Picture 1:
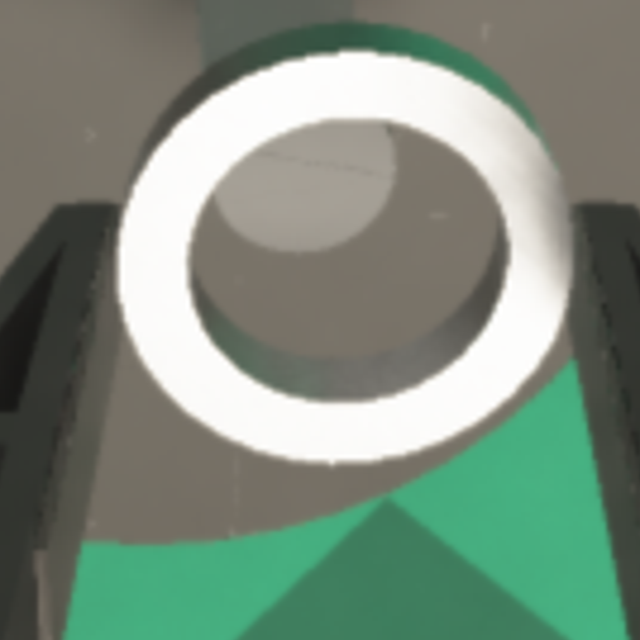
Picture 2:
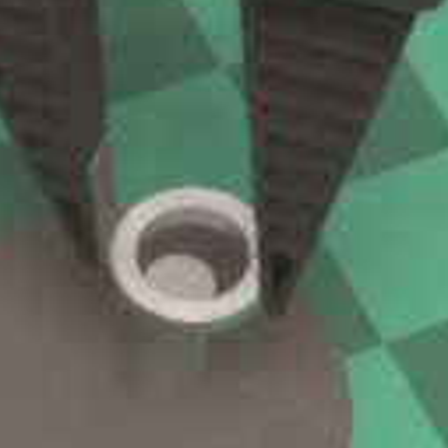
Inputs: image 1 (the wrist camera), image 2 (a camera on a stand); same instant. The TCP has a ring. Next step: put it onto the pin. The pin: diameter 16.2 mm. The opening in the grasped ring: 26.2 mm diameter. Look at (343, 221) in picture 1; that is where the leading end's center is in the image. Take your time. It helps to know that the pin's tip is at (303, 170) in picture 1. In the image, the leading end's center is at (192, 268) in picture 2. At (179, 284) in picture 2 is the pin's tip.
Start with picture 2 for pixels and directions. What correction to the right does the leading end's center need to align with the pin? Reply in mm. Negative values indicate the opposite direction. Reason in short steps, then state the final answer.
Leading end at (192, 268), pin at (179, 284)
Gap along the axis ≈ 8.2 mm
Pushed straight on, it lands at (189, 288)
Its miss has a component of 10.7 px to the right
Scale that way ≈ 4.38 px/mm
Offset = 10.7 / 4.38 = 2.4 mm
Final answer: -2.4

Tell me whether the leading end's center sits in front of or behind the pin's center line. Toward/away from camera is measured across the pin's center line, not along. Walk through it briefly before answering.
Picture 2: leading end at (192, 268), pin at (179, 284)
Picture 1: leading end at (343, 221), pin at (303, 170)
Let g be the gap along the axis, d the offset away from picture 2's camera, and s the offset to the right in picture 2
s ≈ 2.4 mm
In picture 2 it looks 3.8 mm out along the axis: 0.54 g + 0.84 d = 3.8
In picture 1 it looks 4.7 mm out along the axis: 0.51 g - 0.86 d - 0.07 s = 4.7
Solving: g = 8.2 mm, d = -0.8 mm
Final answer: in front

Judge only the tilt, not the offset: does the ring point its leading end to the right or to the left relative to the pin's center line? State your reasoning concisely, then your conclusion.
Leading end at (192, 268)
10 mm back along its center line: (193, 244)
If it were straight, that would be at (195, 244)
The difference has a component of 2.0 px to the left
At about 4.49 px/mm, that's 2.0 / 4.49 = 0.4 mm
Its back end leans asin(0.4 / 10) = 2° that way, so its leading end points to the right
Final answer: right

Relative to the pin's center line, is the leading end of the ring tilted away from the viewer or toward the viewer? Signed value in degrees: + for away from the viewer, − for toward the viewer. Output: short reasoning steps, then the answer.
Leading end at (192, 268)
10 mm back along its center line: (193, 244)
If it were straight, that would be at (195, 244)
The difference has a component of 0.6 px away from the viewer
At about 3.72 px/mm, that's 0.6 / 3.72 = 0.2 mm
Its back end leans asin(0.2 / 10) = 1° that way, so its leading end points toward the viewer
Final answer: -1
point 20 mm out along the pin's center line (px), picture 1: (328, 305)
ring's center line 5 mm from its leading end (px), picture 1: (347, 255)
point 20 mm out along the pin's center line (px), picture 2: (185, 236)
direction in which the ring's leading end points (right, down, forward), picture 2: [0.01, 0.53, 0.85]
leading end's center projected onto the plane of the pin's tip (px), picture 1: (332, 169)
